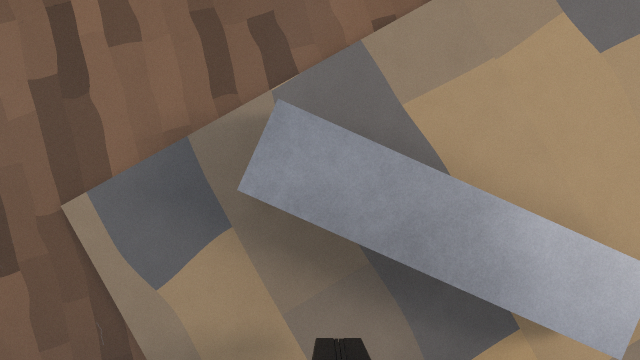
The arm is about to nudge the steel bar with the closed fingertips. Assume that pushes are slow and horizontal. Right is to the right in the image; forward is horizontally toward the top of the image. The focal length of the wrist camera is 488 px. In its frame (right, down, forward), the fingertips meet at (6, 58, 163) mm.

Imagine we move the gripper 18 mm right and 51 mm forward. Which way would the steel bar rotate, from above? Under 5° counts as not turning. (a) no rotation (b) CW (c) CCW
b
